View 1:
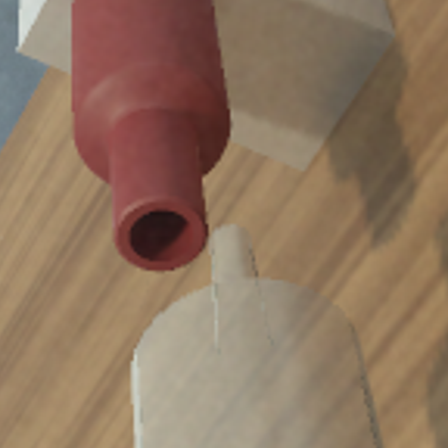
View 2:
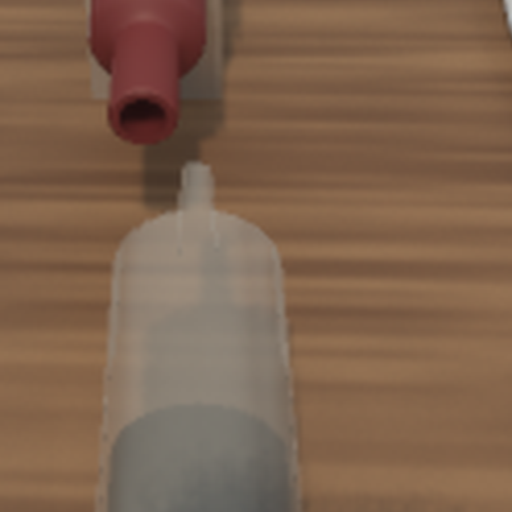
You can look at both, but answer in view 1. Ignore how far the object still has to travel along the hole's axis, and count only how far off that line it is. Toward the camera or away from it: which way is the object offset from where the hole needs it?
Toward
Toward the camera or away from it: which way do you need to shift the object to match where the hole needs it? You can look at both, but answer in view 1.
Away
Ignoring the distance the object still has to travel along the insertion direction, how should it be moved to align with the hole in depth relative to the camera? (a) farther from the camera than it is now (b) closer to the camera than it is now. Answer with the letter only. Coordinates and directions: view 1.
a
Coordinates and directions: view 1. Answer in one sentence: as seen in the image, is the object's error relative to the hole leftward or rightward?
Its error is rightward.
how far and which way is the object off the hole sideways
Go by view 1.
6.5 mm right
